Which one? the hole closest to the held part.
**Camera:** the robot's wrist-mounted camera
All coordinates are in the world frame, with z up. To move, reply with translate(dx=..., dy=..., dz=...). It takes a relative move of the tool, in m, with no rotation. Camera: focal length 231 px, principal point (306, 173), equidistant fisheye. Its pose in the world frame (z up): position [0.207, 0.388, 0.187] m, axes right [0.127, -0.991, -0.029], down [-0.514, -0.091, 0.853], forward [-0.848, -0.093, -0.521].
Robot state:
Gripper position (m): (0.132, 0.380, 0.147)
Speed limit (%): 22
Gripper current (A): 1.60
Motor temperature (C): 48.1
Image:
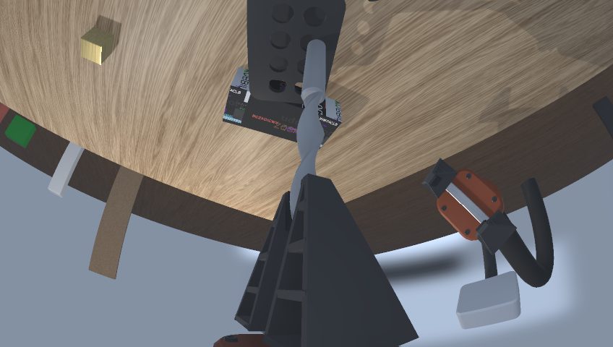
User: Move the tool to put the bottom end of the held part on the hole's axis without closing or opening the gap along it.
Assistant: translate(dx=0.001, dy=0.004, dz=0.000)
